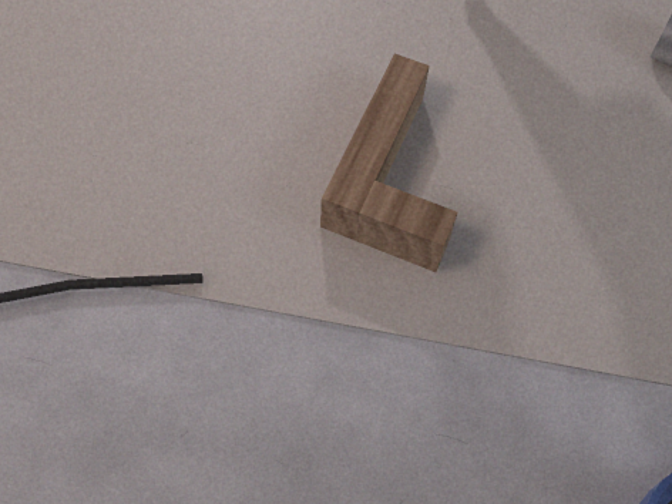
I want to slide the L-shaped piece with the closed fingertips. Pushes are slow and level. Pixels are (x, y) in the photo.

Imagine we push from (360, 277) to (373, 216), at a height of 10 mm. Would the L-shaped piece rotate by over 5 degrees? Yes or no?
No
